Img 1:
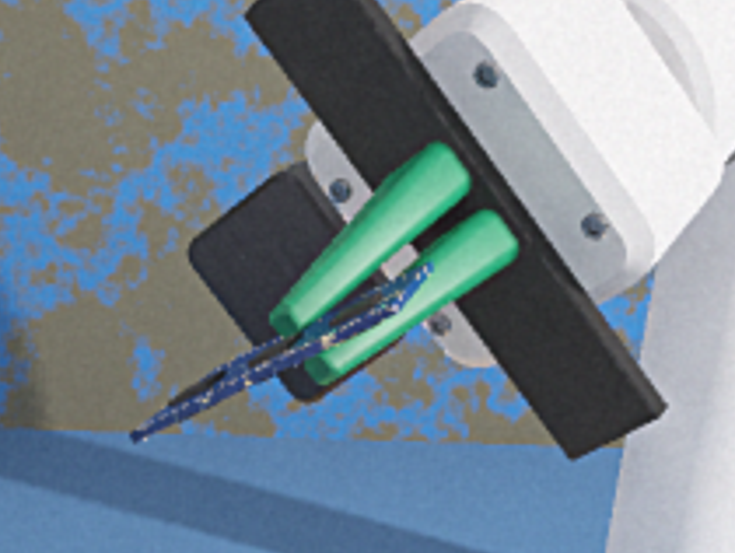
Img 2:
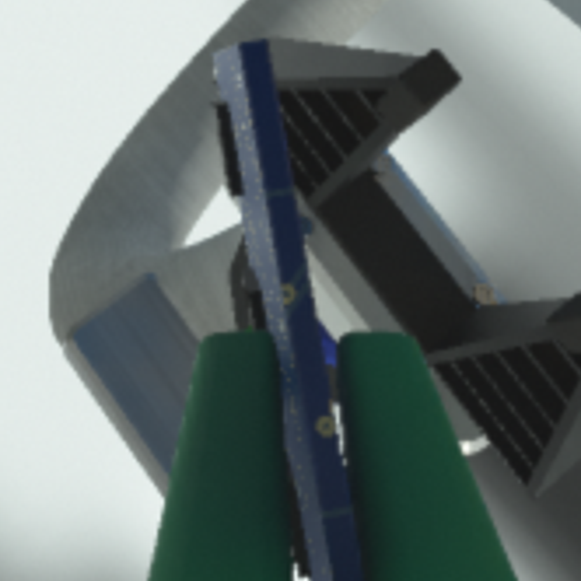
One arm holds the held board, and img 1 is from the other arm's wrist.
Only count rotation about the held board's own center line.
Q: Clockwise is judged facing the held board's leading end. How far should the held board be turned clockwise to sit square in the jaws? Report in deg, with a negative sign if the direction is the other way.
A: -10
